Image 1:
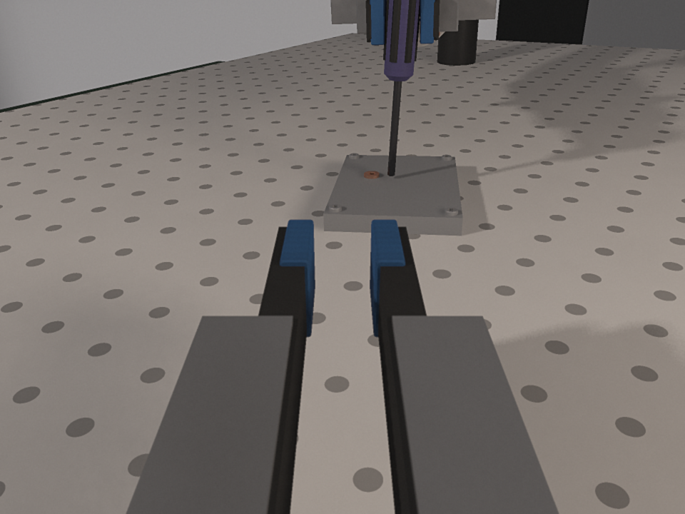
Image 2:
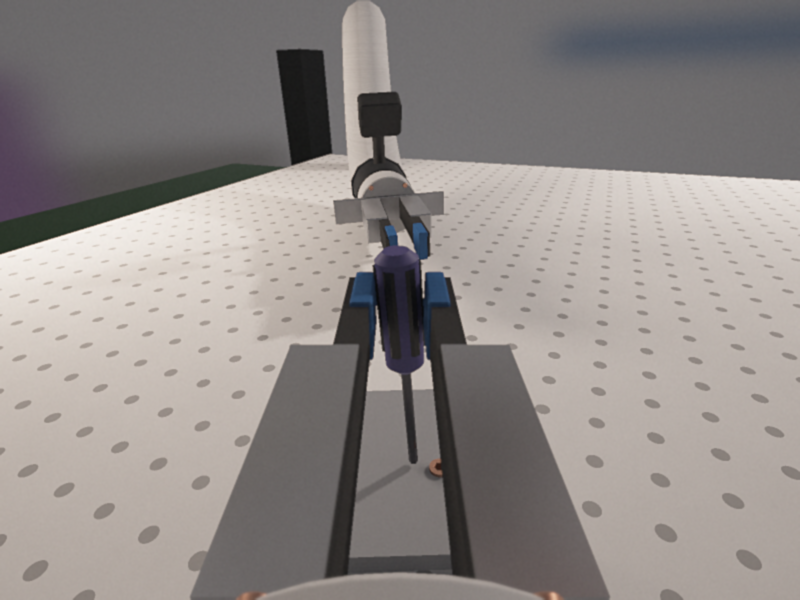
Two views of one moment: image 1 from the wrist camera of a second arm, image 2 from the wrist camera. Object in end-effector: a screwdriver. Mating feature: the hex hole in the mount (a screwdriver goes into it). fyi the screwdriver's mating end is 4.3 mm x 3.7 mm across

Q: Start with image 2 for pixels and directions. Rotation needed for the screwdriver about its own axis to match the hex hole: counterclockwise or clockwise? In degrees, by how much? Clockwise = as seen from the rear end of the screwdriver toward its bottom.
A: Unclear from this view: somewhere between 15 deg clockwise and 16 deg counterclockwise. I'd look again from closer, or from another side.

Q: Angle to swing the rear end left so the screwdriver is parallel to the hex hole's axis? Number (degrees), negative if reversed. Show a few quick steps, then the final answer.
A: Bottom at [413, 461]
50 mm back along its center line: [406, 375]
If it were straight, that would be at [412, 374]
The difference has a component of 6.6 px left
At about 2.44 px/mm, that's 6.6 / 2.44 = 2.7 mm
Its rear end leans asin(2.7 / 50) = 3° that way, so its bottom points right
Answer: -3

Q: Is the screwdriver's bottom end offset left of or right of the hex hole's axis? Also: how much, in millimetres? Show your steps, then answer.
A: Bottom at [413, 461], hex hole at [439, 466]
Gap along the axis ≈ 0.3 mm
Pushed straight in, it lands at [413, 461]
Its miss has a component of 25.8 px left
Scale that way ≈ 2.17 px/mm
Offset = 25.8 / 2.17 = 11.9 mm
Answer: 11.9 mm left

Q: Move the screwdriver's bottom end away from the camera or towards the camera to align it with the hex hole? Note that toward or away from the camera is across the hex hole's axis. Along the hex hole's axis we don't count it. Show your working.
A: Image 2: bottom at [413, 461], hex hole at [439, 466]
Image 1: bottom at [391, 175], hex hole at [371, 173]
Let g be the gap along the axis, d the offset away from image 2's camera, and s the offset to the right in image 2
s ≈ -11.9 mm
In image 2 it looks 1.6 mm out along the axis: 0.66 g + 0.75 d + 0.03 s = 1.6
In image 1 it looks -1.2 mm out along the axis: 0.94 g - 0.33 d + 0.06 s = -1.2
Solving: g = 0.3 mm, d = 2.3 mm
Answer: towards

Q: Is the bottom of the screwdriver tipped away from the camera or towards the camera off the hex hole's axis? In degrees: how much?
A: 0 deg
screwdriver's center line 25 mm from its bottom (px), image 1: [394, 133]
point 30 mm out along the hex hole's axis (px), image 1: [371, 122]
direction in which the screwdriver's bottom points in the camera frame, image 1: [-0.03, 0.88, 0.47]
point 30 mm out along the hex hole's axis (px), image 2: [440, 416]
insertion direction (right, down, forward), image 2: [0.02, 0.88, 0.47]
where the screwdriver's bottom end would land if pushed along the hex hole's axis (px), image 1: [391, 175]

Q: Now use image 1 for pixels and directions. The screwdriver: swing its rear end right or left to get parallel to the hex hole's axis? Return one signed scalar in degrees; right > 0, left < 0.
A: -3

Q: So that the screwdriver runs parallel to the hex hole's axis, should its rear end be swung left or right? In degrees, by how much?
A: 3 deg left
